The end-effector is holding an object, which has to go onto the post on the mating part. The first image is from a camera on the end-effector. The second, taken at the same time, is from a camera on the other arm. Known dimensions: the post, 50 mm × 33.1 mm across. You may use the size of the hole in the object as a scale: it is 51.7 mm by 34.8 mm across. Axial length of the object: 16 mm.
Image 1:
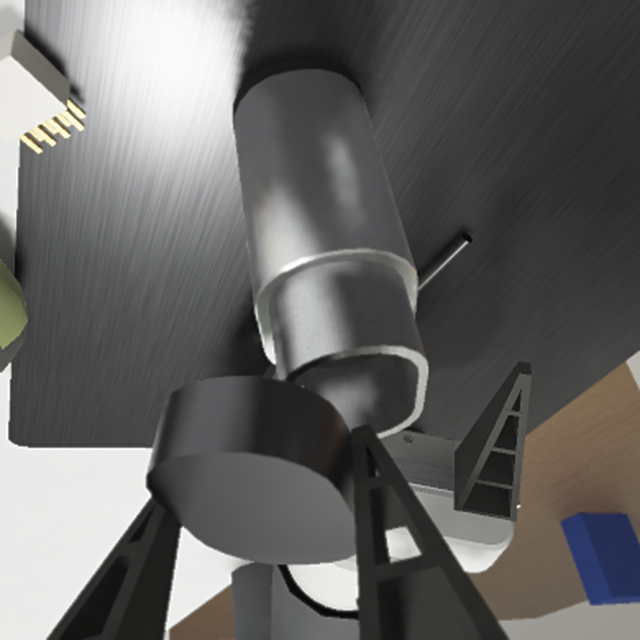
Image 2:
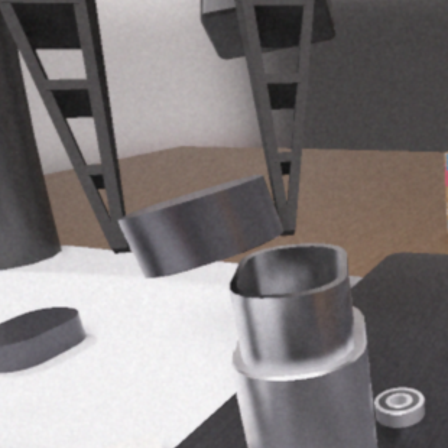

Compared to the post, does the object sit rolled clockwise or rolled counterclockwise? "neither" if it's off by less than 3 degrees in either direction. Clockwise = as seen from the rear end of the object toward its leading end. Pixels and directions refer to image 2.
counterclockwise
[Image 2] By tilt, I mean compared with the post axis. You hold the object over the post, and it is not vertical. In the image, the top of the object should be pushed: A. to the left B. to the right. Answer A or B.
B
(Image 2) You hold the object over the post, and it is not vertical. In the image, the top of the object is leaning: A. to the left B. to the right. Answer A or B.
A
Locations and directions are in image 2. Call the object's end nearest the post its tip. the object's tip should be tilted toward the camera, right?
no
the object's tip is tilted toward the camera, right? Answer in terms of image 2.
yes
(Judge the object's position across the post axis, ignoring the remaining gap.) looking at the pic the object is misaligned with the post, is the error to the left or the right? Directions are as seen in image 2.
to the left
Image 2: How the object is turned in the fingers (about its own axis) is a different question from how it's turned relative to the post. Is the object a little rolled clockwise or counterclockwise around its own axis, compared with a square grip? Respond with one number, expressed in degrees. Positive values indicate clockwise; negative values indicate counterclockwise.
1
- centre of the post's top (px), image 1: [354, 401]
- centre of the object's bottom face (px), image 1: [269, 444]
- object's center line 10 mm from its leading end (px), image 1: [263, 488]
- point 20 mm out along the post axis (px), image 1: [372, 488]
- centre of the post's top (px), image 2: [291, 267]
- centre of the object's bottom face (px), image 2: [215, 249]
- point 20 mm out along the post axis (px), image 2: [281, 201]
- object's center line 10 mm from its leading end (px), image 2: [202, 216]
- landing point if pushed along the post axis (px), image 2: [220, 272]
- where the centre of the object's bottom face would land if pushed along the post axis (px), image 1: [265, 414]
